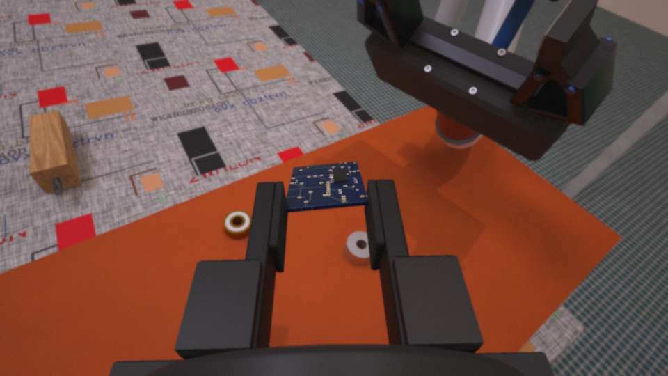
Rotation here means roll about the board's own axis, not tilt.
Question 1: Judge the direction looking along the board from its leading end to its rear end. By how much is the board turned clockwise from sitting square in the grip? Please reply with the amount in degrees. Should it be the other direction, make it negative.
5
